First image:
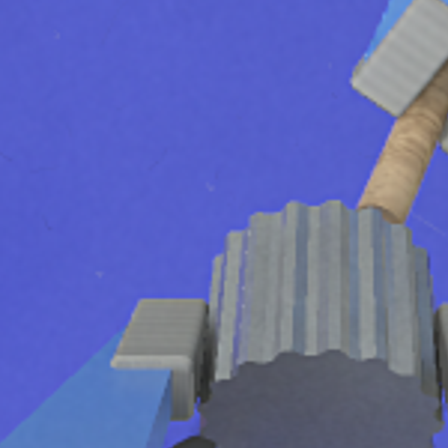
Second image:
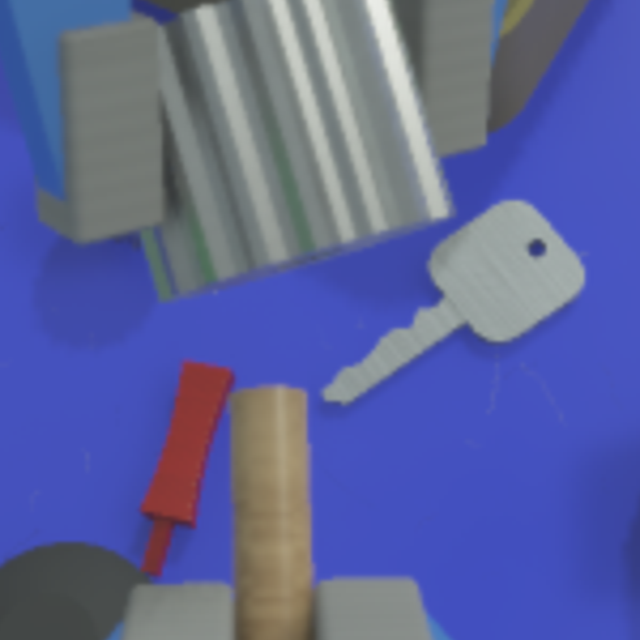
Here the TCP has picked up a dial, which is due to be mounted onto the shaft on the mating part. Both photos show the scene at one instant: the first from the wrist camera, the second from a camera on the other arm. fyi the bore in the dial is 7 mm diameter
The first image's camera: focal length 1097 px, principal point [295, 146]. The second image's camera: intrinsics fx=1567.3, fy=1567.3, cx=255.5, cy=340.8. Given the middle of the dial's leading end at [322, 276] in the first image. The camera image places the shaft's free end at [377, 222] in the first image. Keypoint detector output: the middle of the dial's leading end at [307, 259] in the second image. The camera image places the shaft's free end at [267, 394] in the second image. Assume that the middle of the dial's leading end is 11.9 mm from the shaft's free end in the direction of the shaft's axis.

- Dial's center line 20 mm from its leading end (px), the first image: [320, 415]

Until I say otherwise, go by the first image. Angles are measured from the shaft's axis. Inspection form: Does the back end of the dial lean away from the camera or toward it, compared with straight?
The back end leans 9° toward the camera.

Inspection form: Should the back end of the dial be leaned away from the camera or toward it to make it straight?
The back end should be leaned 9° away from the camera.

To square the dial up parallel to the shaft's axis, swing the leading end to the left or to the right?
Right

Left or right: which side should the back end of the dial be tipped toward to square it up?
Left
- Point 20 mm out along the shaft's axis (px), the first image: [325, 344]

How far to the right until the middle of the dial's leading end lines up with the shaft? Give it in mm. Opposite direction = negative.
4

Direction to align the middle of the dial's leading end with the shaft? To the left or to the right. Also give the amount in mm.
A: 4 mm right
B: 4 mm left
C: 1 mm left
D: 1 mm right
A
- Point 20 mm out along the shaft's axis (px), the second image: [261, 173]
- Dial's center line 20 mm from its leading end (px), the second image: [241, 40]
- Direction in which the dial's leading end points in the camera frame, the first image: [0.03, -0.68, 0.73]
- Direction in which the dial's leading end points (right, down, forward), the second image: [0.29, 0.96, 0.00]
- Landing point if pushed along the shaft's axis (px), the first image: [353, 206]
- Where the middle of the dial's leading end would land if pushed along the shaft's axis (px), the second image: [311, 393]
